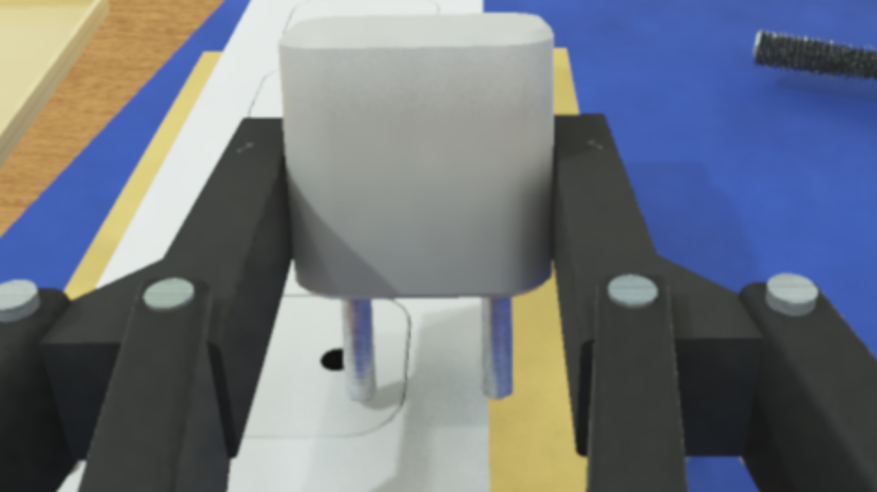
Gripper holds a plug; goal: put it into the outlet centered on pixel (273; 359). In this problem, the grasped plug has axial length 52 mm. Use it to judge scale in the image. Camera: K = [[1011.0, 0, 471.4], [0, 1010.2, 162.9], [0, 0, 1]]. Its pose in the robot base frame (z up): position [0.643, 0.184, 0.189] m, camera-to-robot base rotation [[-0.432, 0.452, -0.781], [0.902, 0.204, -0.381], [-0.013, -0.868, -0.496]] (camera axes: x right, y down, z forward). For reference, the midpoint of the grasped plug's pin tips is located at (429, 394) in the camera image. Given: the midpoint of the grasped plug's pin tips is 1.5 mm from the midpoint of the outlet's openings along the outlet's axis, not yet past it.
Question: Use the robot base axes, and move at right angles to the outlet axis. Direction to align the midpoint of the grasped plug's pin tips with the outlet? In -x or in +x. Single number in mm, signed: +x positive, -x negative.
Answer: 1.6
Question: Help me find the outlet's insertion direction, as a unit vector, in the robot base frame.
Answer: [0.00, 0.00, -1.00]
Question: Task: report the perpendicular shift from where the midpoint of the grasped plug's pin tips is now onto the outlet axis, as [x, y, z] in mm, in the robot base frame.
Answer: [1.6, -25.3, 0.0]
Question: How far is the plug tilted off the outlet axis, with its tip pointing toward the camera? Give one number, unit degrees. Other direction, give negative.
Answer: 14
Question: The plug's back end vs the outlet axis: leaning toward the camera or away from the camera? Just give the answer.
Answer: away
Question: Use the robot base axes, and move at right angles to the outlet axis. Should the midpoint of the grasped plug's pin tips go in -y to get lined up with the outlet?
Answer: yes
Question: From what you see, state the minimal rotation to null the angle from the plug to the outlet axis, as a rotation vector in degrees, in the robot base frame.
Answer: [-6, 12, 0]
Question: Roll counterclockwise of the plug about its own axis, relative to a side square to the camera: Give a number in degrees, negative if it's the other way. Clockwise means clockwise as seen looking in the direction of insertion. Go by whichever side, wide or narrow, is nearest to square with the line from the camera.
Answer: -4
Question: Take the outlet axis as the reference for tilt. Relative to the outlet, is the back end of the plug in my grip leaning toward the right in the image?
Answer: Yes
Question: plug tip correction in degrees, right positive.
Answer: 2
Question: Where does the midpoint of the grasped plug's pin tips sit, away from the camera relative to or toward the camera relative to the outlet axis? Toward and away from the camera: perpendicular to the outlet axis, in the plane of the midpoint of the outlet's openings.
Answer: toward
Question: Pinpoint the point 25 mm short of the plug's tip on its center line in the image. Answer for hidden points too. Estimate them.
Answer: (423, 226)
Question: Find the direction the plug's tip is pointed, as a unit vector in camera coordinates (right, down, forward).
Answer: [0.02, 0.96, 0.28]
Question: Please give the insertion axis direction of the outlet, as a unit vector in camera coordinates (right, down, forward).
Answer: [0.01, 0.87, 0.50]
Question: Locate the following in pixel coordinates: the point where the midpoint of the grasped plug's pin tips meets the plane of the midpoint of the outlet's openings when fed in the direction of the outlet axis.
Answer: (429, 402)
